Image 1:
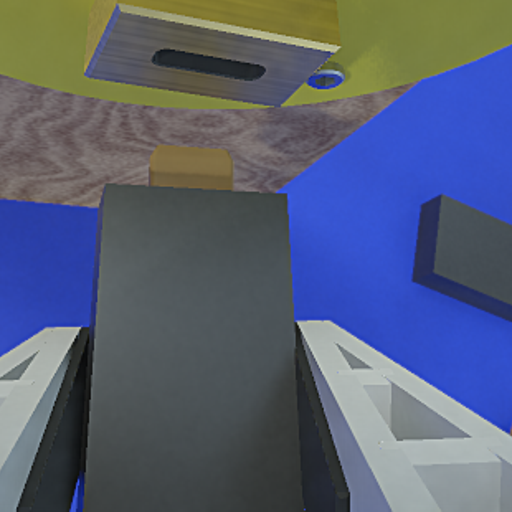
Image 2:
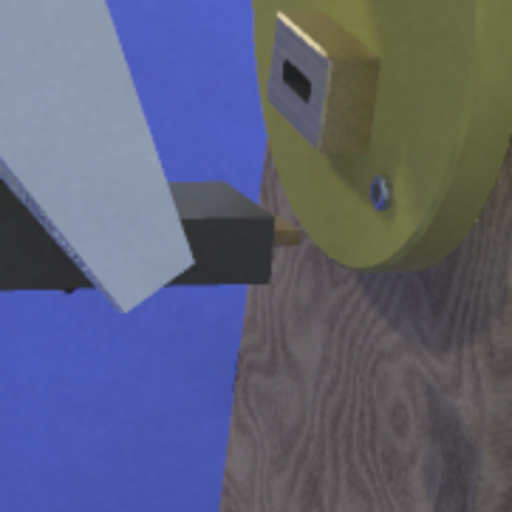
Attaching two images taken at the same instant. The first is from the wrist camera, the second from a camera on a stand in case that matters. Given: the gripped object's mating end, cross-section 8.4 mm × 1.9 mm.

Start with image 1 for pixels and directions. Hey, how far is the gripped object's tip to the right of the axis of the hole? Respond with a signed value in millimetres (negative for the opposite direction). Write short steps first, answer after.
Tip at [191, 150], hole at [209, 65]
Gap along the axis ≈ 0.2 mm
Pushed straight in, it lands at [191, 148]
Its miss has a component of 17.2 px left
Scale that way ≈ 10.97 px/mm
Offset = 17.2 / 10.97 = 1.6 mm
Answer: -1.6
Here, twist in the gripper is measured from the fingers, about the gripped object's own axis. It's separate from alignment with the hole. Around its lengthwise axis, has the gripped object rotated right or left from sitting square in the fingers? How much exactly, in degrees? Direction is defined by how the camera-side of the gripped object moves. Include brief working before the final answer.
Across its tip, its midline runs from [155, 147] to [227, 152]
Square in the fingers, that would run from [155, 150] to [228, 149]
So it's rolled about 11° right
Answer: right, 11°
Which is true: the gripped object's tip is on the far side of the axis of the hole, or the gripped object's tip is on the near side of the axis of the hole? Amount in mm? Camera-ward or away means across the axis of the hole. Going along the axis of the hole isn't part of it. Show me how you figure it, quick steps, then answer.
Image 1: tip at [191, 150], hole at [209, 65]
Image 2: tip at [289, 230], hole at [296, 80]
Let g be the gap along the axis, d the offset away from image 1's camera, and s the offset to the right in image 1
s ≈ -1.6 mm
In image 1 it looks 8.6 mm out along the axis: 0.88 g + 0.48 d + 0.01 s = 8.6
In image 2 it looks 17.6 mm across the axis (down is positive): 1.0 d - 0.01 s = 17.6
Solving: g = 0.2 mm, d = 17.6 mm
Answer: far side, 17.6 mm
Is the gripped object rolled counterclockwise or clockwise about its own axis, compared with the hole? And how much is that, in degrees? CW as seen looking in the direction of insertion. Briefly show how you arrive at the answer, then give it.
Across its tip, its midline runs from [155, 147] to [227, 152]
Matched to the hole, that would run from [156, 145] to [225, 154]
So it's rolled about 8° counterclockwise
Answer: counterclockwise, 8°
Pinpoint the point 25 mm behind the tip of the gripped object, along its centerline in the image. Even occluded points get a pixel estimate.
[189, 422]
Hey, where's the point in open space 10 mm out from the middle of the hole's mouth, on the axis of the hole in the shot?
[210, 182]
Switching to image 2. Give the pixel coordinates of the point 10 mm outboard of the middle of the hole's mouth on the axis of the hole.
[217, 80]
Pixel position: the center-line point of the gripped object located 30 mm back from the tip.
[44, 234]
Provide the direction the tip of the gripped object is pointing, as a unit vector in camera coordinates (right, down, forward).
[0.93, 0.04, 0.36]
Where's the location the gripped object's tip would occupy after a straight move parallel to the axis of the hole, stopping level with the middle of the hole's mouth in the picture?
[291, 230]
